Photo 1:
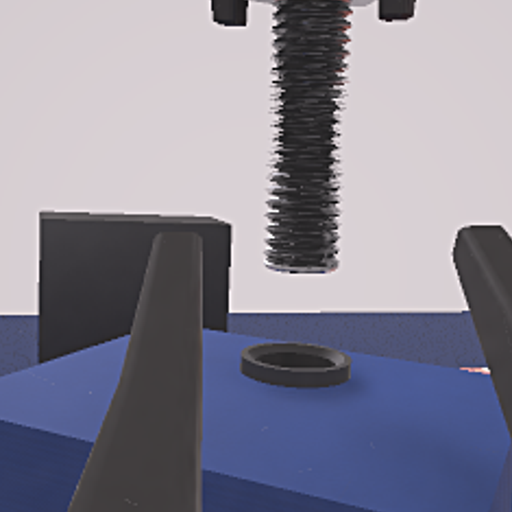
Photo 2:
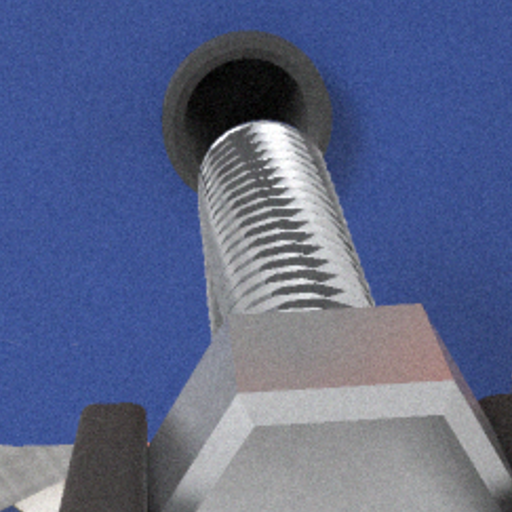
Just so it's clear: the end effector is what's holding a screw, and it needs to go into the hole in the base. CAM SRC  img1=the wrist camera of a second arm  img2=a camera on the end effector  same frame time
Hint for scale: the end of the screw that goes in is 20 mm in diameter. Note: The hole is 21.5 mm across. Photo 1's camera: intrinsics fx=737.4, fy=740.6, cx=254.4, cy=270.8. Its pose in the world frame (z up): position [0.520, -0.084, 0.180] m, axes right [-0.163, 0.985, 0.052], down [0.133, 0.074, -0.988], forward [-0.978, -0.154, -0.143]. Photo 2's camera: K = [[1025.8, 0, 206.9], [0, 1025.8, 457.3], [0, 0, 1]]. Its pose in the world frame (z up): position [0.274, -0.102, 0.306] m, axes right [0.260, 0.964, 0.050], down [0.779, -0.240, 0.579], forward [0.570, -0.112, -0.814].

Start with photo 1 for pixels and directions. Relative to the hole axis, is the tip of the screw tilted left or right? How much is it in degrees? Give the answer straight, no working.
Right, 1°
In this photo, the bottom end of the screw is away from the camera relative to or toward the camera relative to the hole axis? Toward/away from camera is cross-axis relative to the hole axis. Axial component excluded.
Toward
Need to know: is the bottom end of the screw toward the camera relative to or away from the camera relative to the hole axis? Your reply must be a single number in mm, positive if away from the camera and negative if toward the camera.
-1
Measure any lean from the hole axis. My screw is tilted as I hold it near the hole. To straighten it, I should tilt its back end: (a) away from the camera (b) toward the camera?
a
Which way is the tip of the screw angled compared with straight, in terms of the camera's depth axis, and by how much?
Away from the camera, 3°
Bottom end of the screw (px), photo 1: (300, 267)
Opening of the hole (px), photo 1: (295, 355)
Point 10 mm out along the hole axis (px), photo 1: (298, 318)
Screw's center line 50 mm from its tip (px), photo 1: (309, 64)
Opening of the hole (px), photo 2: (247, 126)
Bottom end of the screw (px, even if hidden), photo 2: (261, 181)
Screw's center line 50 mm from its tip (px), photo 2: (301, 359)
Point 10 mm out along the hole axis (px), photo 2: (252, 146)
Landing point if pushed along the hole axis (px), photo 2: (248, 131)
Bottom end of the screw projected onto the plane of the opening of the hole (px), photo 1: (295, 356)
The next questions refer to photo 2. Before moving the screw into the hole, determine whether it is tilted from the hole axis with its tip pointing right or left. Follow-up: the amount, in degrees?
Right, 1°
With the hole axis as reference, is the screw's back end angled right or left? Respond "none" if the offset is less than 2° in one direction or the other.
none
